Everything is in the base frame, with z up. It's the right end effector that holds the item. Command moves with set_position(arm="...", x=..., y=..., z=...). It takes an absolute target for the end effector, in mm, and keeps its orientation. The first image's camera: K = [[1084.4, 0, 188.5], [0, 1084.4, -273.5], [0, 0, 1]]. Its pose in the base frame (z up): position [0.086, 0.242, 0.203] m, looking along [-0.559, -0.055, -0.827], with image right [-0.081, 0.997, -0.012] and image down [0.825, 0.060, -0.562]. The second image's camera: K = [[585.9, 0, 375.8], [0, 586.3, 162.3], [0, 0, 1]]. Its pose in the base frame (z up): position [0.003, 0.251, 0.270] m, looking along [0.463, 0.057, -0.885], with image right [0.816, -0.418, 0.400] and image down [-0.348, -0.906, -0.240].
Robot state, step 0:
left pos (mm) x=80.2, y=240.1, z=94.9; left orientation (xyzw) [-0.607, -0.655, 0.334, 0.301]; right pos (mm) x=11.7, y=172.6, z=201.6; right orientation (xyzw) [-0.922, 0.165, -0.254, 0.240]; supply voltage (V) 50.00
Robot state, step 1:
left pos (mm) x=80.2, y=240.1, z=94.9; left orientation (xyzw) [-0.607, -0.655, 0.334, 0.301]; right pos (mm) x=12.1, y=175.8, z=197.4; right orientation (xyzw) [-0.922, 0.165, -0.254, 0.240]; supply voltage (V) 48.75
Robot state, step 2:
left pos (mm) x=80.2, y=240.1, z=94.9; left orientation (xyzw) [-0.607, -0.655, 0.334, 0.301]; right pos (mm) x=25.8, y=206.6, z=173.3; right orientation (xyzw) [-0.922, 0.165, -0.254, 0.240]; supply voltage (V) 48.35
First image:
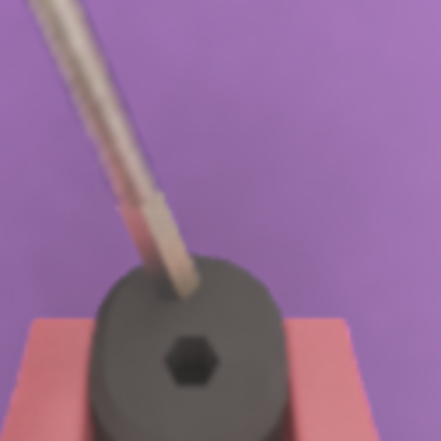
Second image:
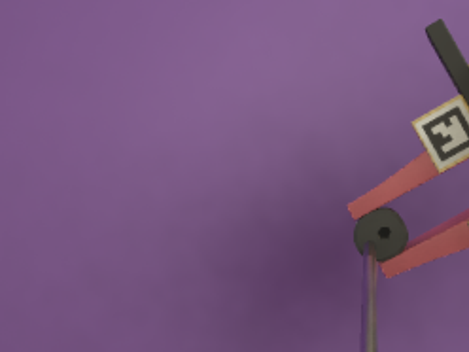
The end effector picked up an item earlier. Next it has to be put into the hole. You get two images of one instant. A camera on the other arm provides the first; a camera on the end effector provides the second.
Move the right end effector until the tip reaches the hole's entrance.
set_position(arm="right", x=31.1, y=208.1, z=175.1)
